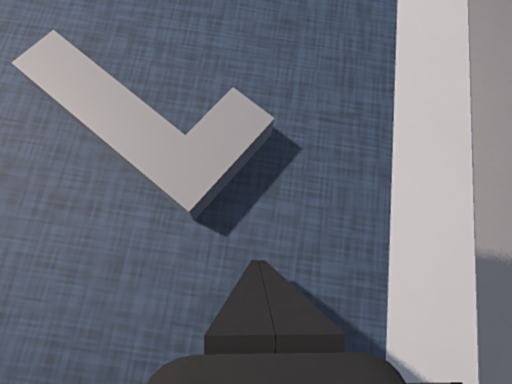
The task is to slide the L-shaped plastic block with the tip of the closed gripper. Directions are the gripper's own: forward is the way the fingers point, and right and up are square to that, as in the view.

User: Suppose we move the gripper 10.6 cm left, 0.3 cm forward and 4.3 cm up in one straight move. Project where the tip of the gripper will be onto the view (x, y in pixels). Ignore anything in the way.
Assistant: (18, 180)

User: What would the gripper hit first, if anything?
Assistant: Nothing

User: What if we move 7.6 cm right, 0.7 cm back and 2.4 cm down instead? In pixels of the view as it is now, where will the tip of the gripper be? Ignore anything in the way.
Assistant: (416, 326)

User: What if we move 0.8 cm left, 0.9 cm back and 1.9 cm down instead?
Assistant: (240, 321)
